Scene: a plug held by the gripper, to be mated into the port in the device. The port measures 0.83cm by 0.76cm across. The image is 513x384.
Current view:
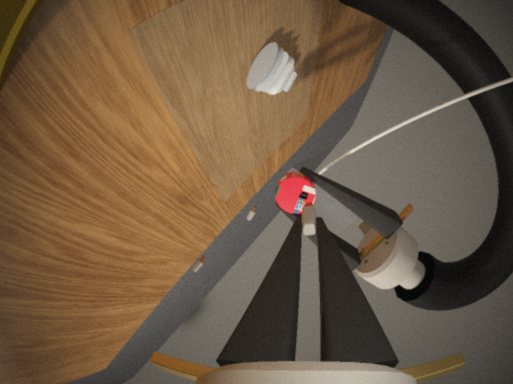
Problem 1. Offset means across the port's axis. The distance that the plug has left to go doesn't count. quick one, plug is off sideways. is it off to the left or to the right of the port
to the right
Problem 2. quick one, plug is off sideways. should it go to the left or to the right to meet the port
to the left
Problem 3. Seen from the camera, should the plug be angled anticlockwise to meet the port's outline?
No
